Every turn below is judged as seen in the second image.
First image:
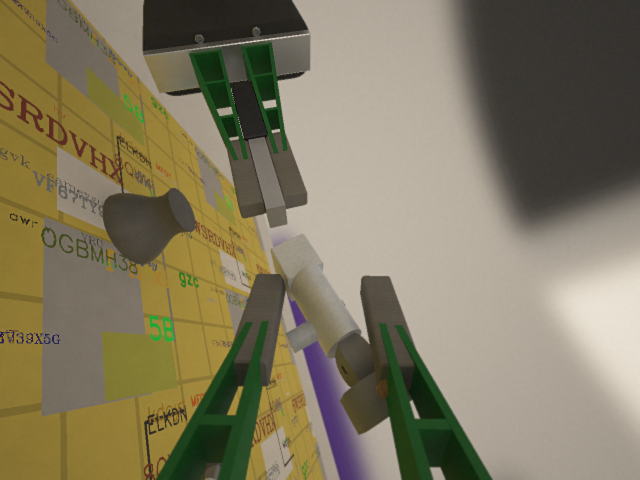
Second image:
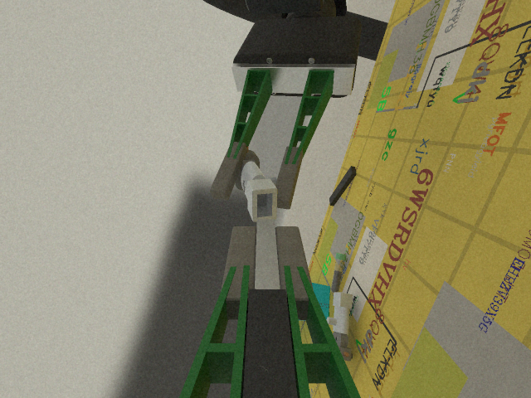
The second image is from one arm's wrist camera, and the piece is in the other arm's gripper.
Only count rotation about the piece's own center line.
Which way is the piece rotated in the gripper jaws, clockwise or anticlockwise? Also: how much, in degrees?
0°
